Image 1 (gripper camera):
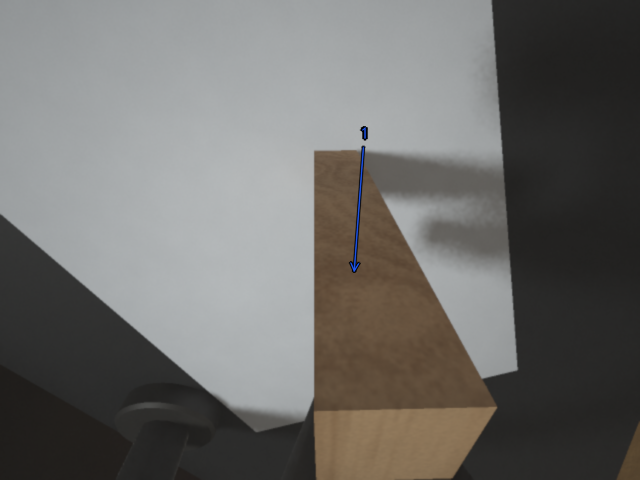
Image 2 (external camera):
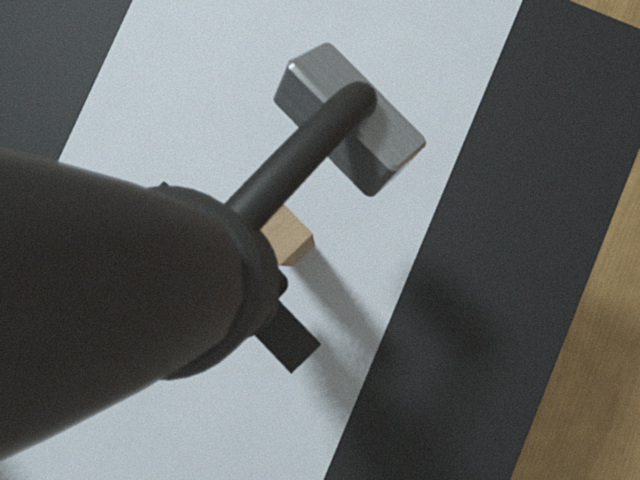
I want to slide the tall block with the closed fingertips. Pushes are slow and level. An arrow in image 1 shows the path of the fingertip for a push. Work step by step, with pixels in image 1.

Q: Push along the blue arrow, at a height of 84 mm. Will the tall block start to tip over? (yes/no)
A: Center of mass: [347, 228]
Path: [363, 147] to [354, 270]
The push is 84 mm up, and the edge of the base is 11 mm past the center of mass.
Tipping takes table friction over about 0.1, and most tables have more.
Answer: yes
